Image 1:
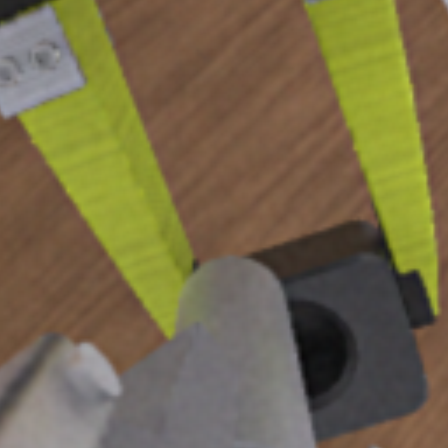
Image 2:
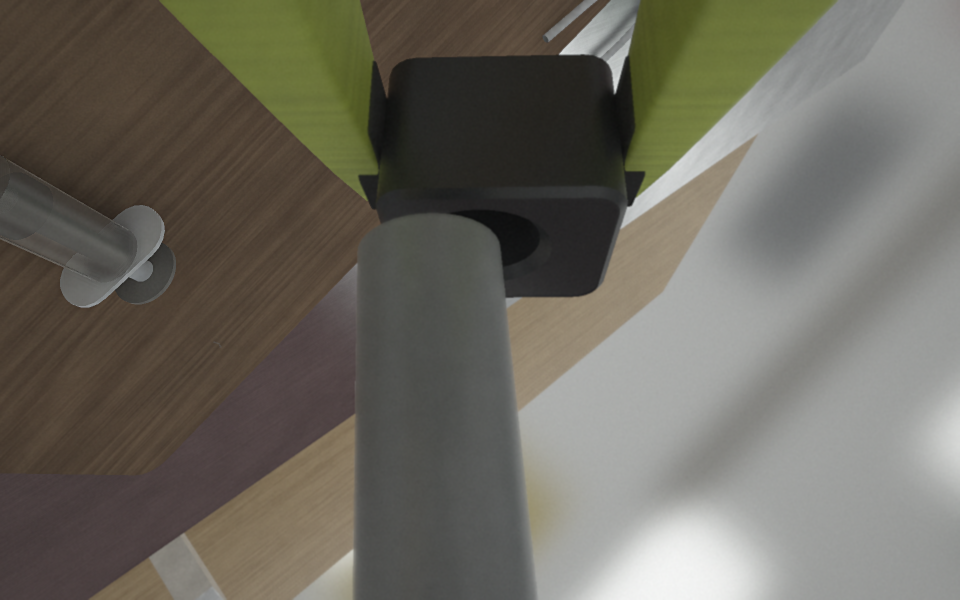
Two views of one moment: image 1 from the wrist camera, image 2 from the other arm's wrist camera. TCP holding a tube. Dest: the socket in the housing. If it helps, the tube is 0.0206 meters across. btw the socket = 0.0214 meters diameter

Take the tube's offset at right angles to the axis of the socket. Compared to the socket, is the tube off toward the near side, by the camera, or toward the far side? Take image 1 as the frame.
Toward the near side, 13.0 mm.

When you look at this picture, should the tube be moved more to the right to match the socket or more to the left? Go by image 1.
right

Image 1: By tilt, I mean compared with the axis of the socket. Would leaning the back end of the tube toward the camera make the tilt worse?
Yes

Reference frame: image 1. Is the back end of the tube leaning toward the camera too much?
Yes

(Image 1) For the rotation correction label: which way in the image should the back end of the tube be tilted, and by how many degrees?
Left, 5°
